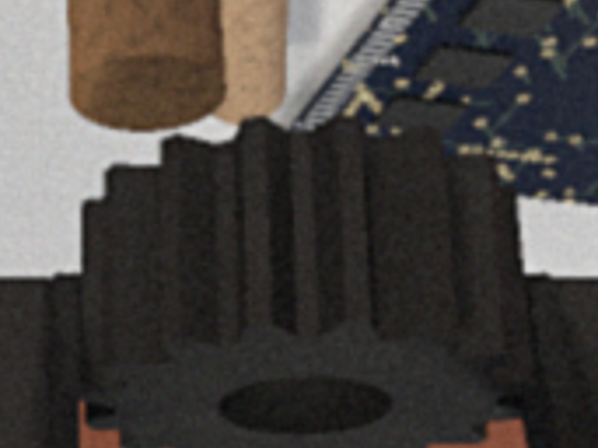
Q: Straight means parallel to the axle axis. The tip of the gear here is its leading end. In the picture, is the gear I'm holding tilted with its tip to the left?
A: No
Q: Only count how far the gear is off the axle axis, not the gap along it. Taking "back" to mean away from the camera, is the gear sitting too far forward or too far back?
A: too far back
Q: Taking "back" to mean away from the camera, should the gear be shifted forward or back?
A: forward
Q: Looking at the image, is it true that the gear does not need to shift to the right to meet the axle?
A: Yes
